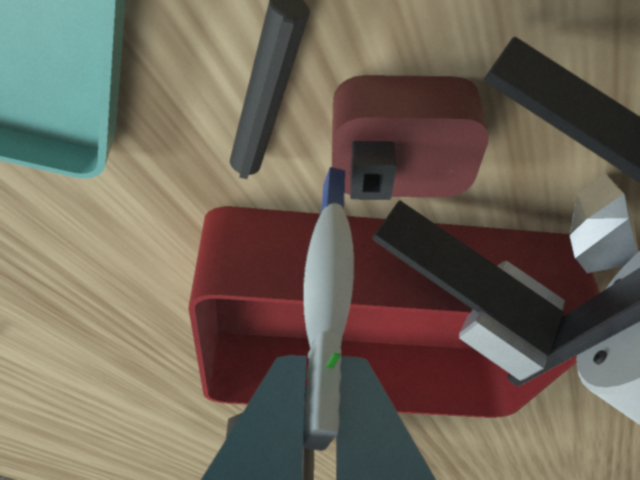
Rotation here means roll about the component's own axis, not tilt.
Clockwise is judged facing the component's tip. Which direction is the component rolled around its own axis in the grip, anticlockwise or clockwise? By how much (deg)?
14° anticlockwise

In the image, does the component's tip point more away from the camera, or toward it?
away
